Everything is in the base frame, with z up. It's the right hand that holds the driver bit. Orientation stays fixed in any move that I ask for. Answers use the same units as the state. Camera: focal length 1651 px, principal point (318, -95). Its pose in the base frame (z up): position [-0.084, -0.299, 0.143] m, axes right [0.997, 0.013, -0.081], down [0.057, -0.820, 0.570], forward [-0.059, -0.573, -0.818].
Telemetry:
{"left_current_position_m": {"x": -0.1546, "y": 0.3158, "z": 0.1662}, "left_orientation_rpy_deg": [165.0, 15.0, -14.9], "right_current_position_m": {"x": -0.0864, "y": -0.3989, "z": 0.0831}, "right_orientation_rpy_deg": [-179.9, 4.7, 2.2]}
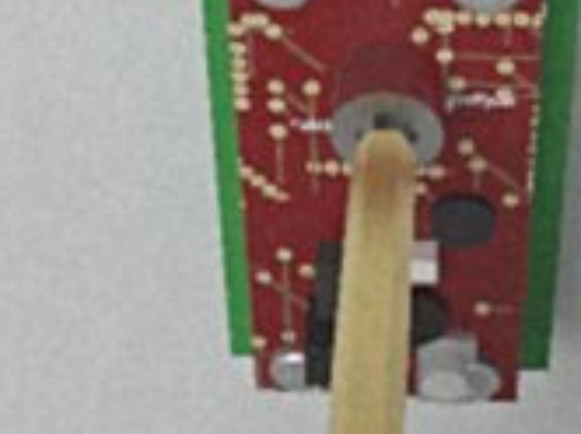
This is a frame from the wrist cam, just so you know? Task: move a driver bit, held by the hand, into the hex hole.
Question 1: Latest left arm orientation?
[165.0, 15.0, -14.9]
